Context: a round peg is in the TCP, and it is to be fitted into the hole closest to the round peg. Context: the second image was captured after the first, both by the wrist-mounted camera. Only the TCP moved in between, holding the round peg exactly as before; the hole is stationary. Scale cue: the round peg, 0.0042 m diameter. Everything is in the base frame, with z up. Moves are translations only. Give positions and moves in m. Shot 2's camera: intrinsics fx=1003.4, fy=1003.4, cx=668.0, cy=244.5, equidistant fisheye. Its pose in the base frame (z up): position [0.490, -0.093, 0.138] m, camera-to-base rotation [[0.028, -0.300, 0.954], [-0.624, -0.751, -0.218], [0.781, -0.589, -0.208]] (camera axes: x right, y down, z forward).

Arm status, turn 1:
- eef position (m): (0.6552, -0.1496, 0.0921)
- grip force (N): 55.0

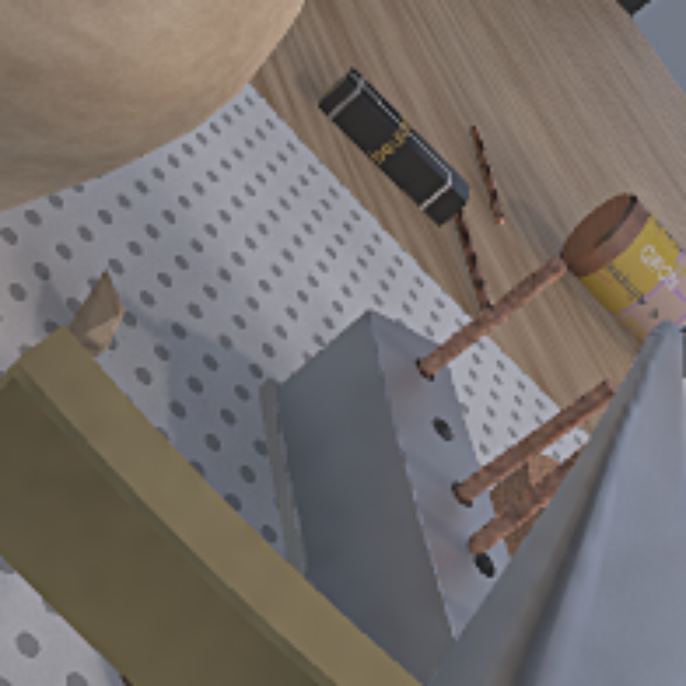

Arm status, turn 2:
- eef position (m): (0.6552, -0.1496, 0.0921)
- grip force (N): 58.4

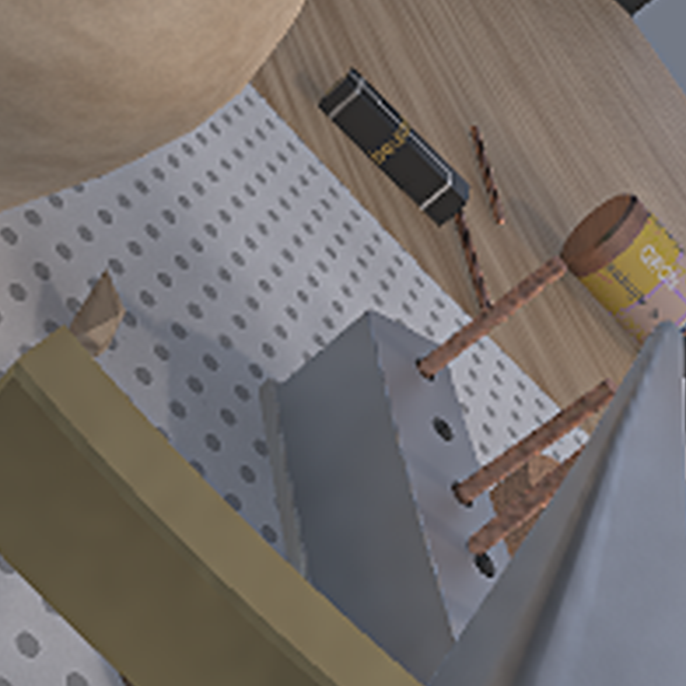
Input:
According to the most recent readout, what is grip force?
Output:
58.4 N
